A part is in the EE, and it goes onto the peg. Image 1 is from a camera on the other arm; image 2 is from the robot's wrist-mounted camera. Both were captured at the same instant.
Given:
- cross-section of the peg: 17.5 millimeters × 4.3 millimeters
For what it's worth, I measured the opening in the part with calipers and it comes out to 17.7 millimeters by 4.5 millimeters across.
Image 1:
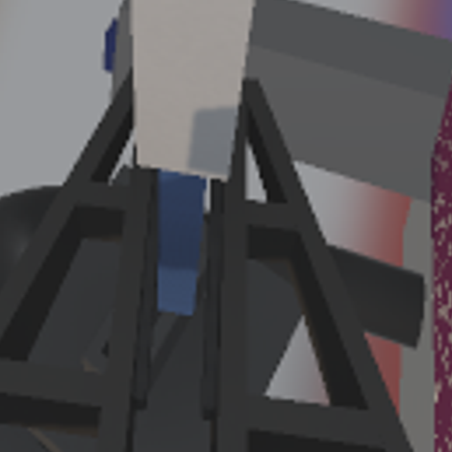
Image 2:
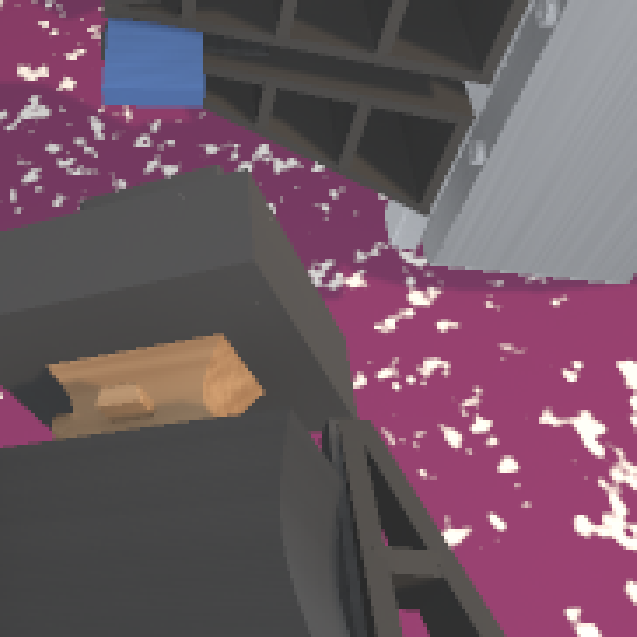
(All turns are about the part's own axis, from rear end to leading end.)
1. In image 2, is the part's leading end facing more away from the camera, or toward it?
away
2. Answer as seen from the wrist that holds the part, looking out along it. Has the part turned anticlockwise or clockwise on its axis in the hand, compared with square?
anticlockwise
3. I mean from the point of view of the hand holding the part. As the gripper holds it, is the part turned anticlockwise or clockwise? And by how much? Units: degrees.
25° anticlockwise
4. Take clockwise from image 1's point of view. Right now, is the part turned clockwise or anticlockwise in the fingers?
clockwise
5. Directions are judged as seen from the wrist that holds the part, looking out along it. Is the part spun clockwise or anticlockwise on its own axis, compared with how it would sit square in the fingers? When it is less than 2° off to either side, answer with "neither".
anticlockwise
